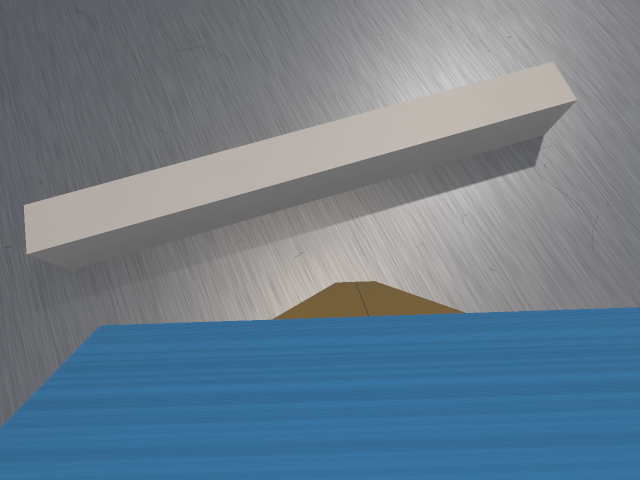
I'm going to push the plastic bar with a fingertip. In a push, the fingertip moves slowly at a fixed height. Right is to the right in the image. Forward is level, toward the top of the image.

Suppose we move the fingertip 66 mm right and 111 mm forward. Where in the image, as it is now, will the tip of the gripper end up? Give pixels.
(500, 42)

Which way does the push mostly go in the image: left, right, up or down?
up

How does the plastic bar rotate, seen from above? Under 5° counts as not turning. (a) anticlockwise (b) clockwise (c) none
a

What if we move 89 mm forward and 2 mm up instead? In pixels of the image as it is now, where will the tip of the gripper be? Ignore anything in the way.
(349, 82)

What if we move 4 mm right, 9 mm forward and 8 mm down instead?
(365, 276)

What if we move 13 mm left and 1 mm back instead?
(316, 298)
